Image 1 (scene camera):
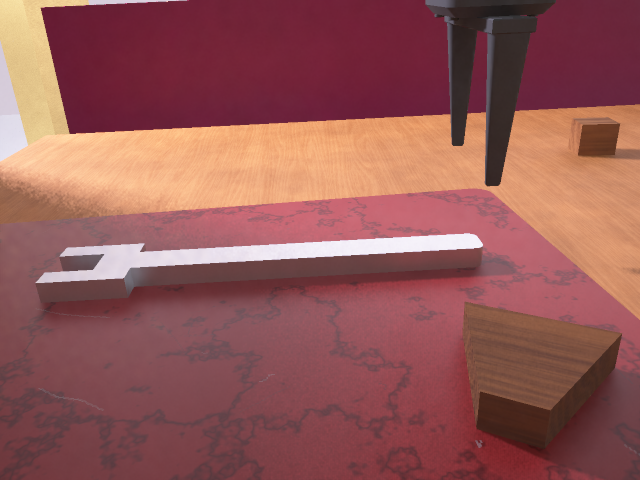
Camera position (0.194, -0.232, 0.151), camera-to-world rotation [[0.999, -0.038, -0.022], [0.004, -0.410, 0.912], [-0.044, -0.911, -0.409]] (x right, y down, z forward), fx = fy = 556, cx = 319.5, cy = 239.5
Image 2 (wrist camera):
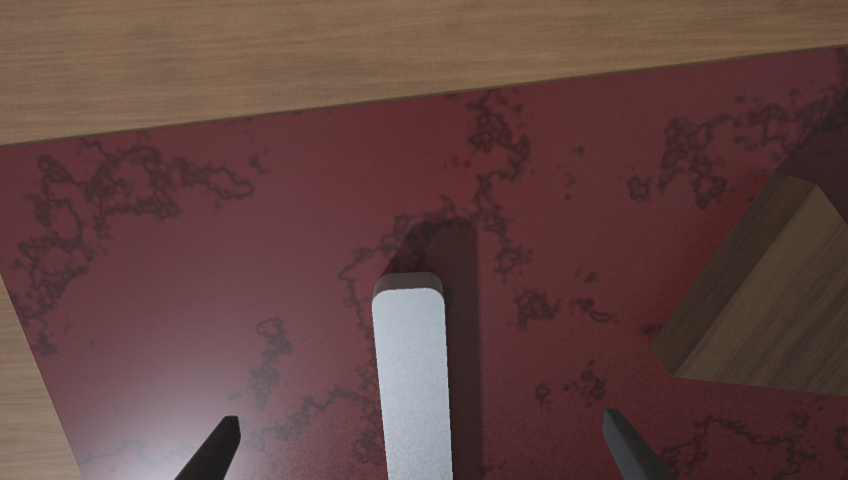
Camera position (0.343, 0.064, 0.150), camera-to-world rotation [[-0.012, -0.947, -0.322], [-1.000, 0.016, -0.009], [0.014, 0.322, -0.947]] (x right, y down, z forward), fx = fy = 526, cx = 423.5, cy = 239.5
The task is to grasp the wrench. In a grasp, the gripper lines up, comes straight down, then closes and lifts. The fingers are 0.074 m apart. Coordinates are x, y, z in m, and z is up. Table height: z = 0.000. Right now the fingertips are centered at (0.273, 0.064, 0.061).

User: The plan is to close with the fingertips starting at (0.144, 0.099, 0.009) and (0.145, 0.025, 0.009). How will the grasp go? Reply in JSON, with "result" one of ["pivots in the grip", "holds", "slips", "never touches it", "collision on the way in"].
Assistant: {"result": "holds"}
